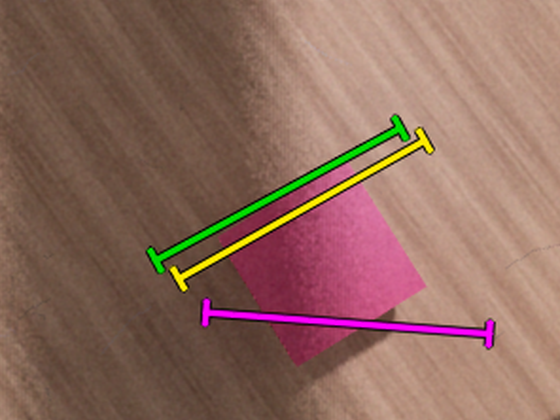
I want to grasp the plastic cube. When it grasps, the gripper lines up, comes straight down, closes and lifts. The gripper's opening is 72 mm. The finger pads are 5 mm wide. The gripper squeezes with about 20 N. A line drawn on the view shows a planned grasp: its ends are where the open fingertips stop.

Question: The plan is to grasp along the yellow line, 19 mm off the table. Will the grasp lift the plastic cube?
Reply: Yes
